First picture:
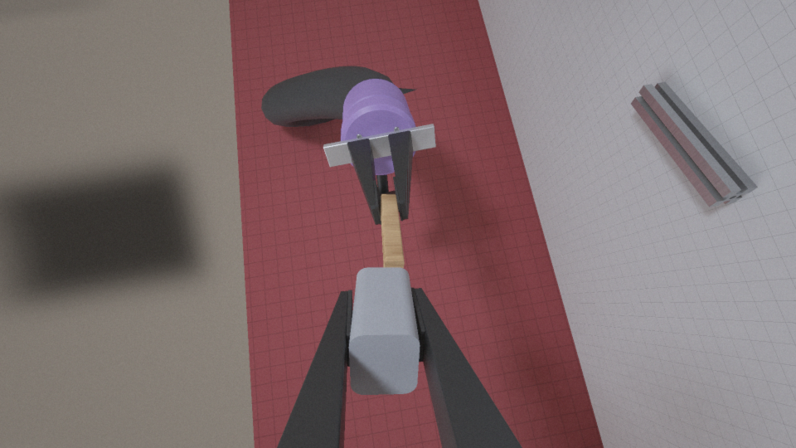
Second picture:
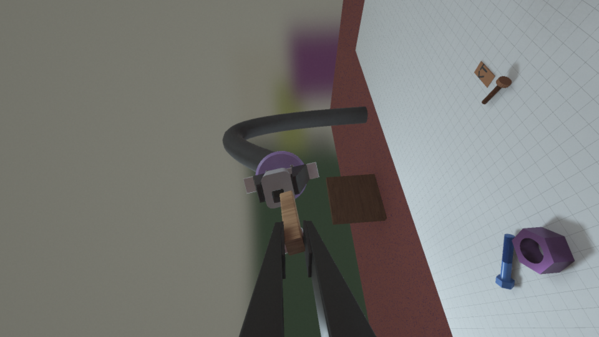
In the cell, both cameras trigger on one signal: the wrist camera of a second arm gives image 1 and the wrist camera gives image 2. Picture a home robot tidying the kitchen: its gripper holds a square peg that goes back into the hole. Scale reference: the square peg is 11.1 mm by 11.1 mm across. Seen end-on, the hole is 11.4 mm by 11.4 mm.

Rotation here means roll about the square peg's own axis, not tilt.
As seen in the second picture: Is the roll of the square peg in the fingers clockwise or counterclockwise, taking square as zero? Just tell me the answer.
Counterclockwise

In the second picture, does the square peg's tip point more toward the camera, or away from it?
Away
